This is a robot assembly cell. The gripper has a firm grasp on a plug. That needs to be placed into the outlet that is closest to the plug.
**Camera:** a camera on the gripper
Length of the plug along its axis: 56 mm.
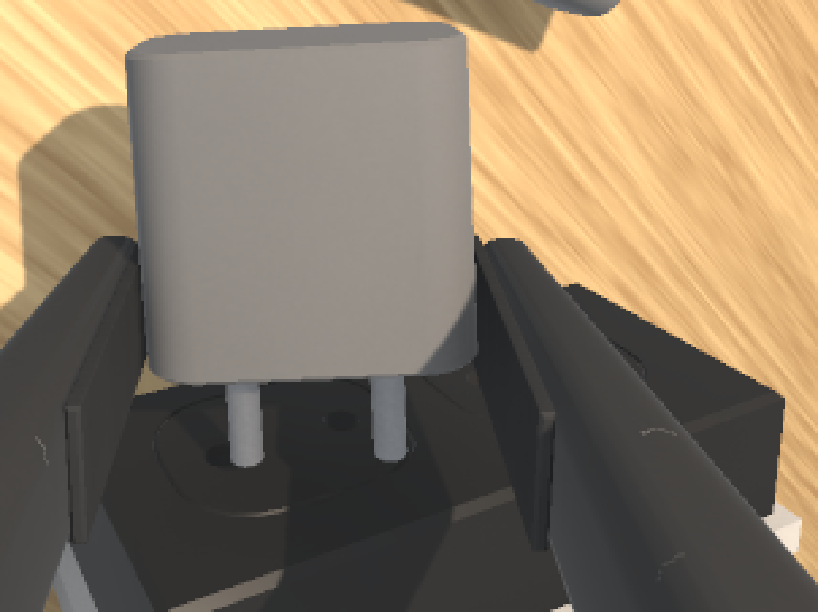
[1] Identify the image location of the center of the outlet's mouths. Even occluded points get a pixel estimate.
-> x=283, y=437
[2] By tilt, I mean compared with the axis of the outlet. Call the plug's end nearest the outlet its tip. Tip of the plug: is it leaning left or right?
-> Right.
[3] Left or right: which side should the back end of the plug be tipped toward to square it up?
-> Right
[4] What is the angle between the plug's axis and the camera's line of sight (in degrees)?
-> 61
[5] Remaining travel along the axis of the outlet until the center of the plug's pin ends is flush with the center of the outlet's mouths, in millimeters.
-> 3.4 mm
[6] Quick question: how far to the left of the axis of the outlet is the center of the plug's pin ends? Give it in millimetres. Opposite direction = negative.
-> -4.9
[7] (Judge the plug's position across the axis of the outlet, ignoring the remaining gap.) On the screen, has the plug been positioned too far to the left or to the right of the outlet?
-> It has been positioned too far to the right.
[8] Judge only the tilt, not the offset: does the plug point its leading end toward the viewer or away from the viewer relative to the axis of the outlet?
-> toward
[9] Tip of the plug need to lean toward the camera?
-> No
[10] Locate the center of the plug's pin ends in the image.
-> x=318, y=458
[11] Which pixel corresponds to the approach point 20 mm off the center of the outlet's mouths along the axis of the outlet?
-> x=283, y=307
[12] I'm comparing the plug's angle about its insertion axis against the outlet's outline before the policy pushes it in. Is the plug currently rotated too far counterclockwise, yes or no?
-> No.
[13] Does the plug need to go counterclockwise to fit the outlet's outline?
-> Yes
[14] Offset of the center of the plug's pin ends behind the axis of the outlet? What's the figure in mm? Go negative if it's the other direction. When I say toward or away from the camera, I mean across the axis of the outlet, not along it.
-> -9.9
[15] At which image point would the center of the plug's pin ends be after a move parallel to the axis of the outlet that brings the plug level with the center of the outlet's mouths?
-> x=318, y=481
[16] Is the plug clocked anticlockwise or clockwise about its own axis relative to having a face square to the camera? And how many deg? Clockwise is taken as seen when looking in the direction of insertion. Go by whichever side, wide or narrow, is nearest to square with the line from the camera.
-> 1 deg clockwise
